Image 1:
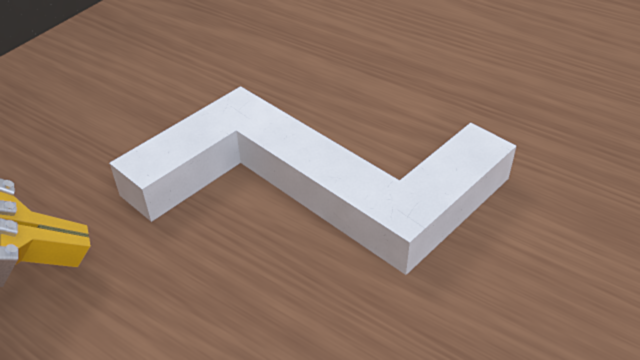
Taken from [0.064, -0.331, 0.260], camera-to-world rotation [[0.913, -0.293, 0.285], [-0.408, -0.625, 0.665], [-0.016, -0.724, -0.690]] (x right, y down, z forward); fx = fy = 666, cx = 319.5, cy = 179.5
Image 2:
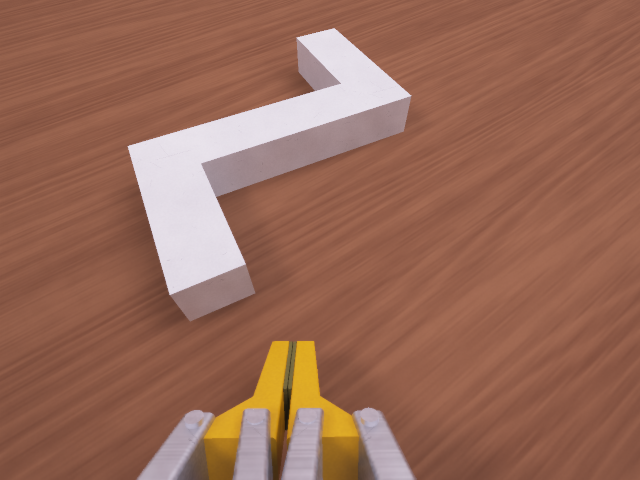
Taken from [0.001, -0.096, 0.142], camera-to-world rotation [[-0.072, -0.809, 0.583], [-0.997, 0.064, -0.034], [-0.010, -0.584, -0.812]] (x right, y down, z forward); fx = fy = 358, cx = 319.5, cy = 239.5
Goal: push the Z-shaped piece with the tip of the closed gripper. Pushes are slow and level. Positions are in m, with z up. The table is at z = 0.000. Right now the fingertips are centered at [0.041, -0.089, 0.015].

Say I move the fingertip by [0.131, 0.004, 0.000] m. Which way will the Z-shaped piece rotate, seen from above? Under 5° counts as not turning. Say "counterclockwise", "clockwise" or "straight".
straight

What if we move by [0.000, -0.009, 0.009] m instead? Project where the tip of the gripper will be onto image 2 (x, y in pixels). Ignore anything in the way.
[318, 348]
